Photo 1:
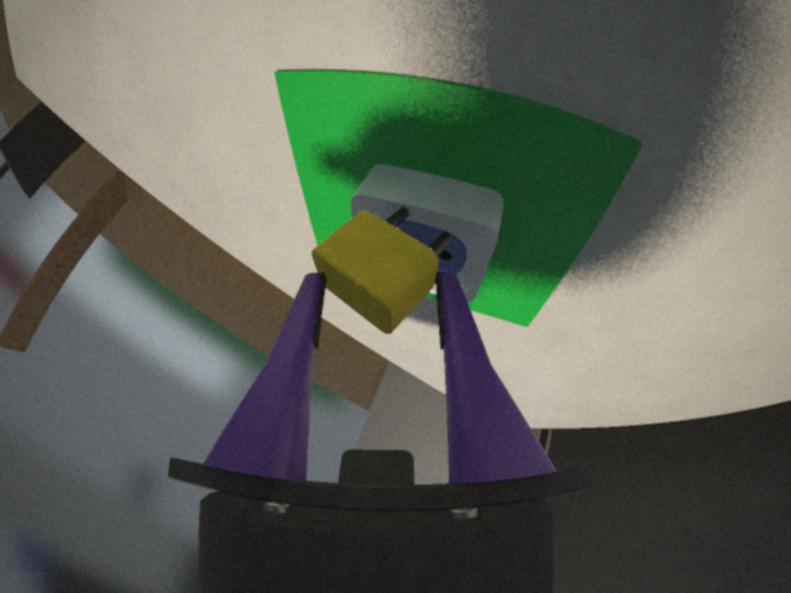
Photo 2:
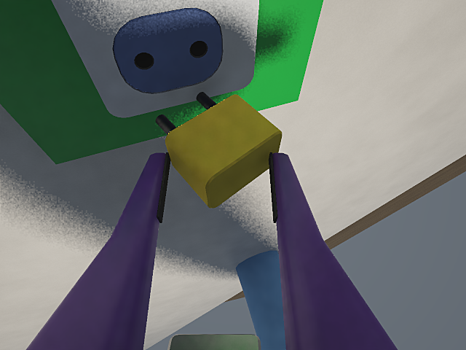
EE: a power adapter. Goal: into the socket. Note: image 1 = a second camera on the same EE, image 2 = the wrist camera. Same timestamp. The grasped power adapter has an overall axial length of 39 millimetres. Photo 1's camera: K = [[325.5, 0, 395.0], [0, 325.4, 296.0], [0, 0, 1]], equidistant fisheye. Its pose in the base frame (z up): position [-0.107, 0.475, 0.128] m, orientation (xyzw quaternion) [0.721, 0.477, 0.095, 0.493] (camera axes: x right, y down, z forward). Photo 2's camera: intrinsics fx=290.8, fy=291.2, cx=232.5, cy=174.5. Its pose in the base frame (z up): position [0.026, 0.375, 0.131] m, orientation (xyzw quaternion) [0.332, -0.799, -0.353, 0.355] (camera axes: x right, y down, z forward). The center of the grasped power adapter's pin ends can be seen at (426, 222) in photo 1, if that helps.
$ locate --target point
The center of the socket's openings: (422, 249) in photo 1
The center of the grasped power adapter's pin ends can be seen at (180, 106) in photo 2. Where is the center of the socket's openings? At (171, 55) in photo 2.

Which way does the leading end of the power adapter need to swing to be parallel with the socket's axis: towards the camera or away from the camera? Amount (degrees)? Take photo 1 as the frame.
4° away

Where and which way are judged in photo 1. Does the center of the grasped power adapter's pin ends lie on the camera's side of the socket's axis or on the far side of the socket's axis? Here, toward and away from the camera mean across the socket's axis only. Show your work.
Photo 1: leading end at (426, 222), socket at (422, 249)
Photo 2: leading end at (180, 106), socket at (171, 55)
Let g be the gap along the axis, d the offset away from photo 1's camera, and s the offset to the right in photo 1
s ≈ -2.6 mm
In photo 1 it looks -9.5 mm out along the axis: 0.77 g + 0.63 d + 0.01 s = -9.5
In photo 2 it looks 18.3 mm out along the axis: 0.58 g - 0.77 d - 0.27 s = 18.3
Solving: g = 4.0 mm, d = -19.9 mm
Final answer: camera's side

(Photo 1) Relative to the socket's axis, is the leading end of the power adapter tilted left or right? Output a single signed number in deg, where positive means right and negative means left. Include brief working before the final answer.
Leading end at (426, 222)
30 mm back along its center line: (369, 274)
If it were straight, that would be at (399, 288)
The difference has a component of 32.8 px left
At about 3.21 px/mm, that's 32.8 / 3.21 = 10.2 mm
Its back end leans asin(10.2 / 30) = 20° that way, so its leading end points right
Final answer: 20

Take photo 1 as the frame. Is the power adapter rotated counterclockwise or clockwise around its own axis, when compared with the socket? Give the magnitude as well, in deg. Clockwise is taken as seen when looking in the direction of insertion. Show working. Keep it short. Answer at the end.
Across its leading end, its midline runs from (401, 208) to (453, 238)
Matched to the socket, that would run from (401, 208) to (453, 238)
So it's rolled about 0°
Final answer: 0°
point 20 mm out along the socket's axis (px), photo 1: (407, 287)
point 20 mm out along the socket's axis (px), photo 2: (186, 94)
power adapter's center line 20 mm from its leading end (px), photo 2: (211, 137)
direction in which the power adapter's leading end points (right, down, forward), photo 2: [-0.64, -0.65, 0.41]
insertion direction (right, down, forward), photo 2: [-0.33, -0.80, 0.50]
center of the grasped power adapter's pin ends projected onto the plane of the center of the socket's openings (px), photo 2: (178, 100)
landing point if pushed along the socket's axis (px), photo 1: (429, 215)
